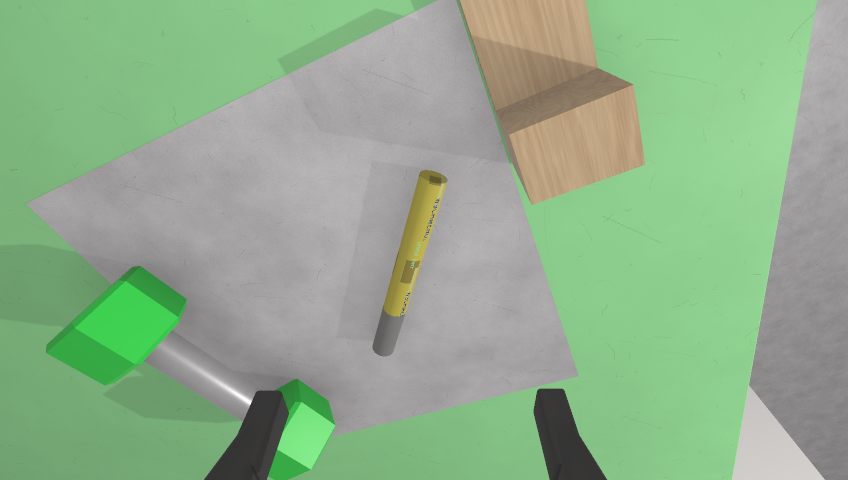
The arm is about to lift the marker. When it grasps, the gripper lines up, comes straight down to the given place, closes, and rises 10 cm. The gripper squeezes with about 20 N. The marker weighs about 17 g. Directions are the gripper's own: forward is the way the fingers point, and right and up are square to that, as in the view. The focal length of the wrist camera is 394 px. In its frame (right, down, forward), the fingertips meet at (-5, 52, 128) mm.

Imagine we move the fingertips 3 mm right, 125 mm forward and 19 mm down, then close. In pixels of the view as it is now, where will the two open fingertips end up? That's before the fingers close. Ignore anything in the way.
(359, 243) and (490, 241)

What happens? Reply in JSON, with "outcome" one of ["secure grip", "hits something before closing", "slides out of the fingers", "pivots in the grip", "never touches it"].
{"outcome": "secure grip"}

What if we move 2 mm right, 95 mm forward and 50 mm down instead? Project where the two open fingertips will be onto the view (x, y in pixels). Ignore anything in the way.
(357, 315) and (493, 313)

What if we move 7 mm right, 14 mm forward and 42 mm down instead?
(336, 434) and (533, 433)

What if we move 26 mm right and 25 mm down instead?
(373, 445) and (601, 444)

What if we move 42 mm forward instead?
(317, 313) and (512, 310)

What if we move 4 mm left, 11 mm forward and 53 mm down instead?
(311, 457) and (503, 457)

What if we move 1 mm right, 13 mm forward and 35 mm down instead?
(317, 428) and (519, 427)
